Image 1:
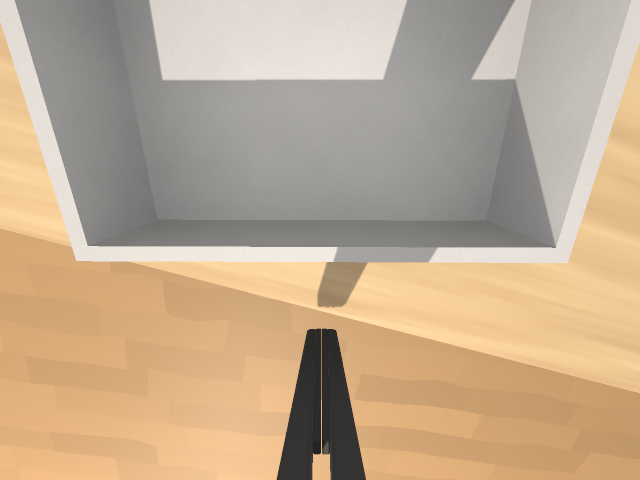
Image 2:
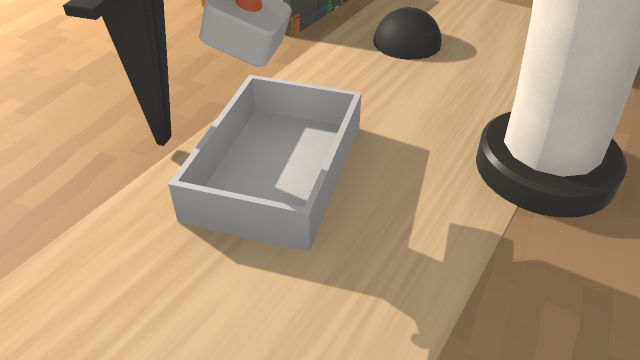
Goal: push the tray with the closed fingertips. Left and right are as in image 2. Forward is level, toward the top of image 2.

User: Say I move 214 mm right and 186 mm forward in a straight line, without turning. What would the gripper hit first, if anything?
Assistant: The tray
